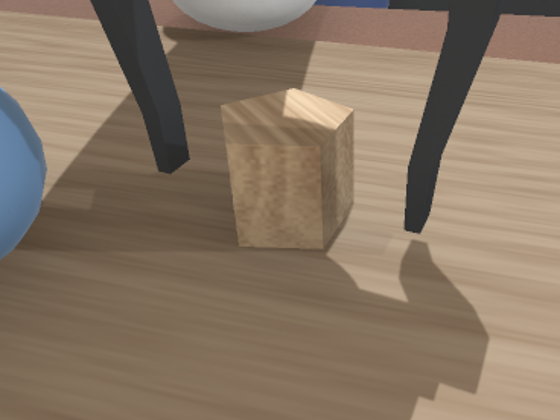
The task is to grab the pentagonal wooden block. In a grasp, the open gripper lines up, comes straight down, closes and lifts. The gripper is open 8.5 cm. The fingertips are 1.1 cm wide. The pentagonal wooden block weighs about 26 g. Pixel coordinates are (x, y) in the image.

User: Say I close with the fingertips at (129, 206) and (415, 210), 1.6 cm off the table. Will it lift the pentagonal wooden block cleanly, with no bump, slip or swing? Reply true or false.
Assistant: true
